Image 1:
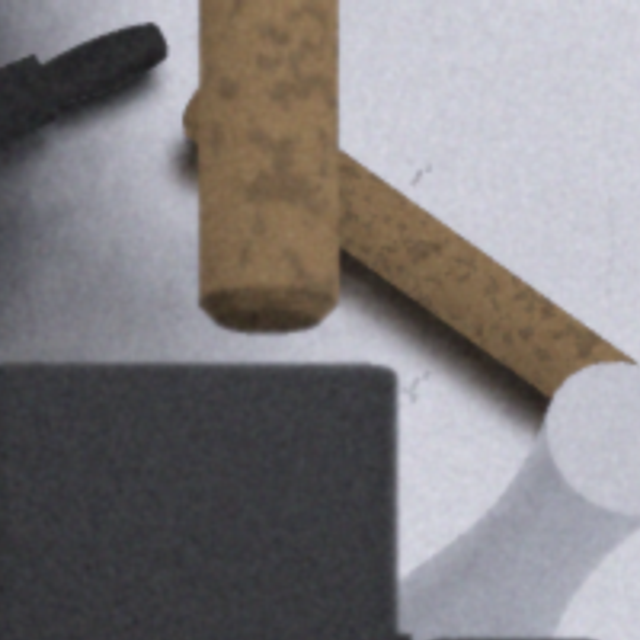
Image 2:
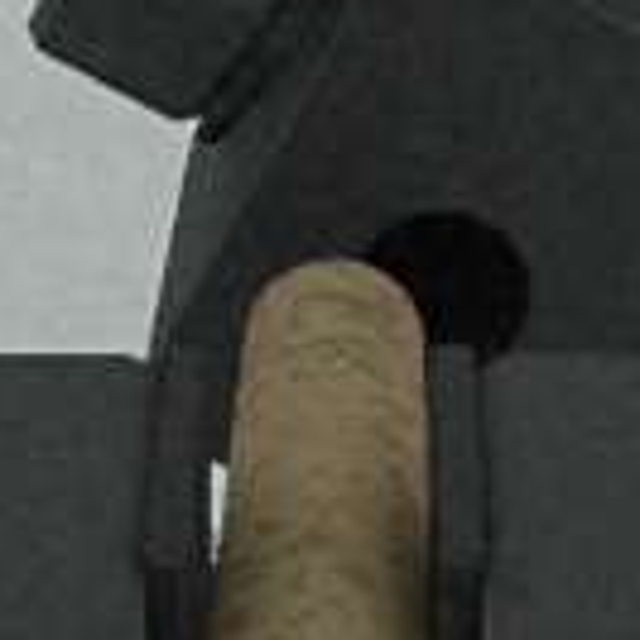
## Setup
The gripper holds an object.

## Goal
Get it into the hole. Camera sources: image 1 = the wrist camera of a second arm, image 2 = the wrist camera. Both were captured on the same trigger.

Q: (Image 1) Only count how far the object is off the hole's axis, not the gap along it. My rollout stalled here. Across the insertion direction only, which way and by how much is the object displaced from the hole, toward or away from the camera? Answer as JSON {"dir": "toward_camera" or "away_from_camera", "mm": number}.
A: {"dir": "away_from_camera", "mm": 2.7}

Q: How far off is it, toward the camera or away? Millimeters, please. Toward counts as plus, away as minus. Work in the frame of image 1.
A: -2.7 mm

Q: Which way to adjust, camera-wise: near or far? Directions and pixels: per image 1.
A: Near.

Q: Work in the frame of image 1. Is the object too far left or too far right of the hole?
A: right
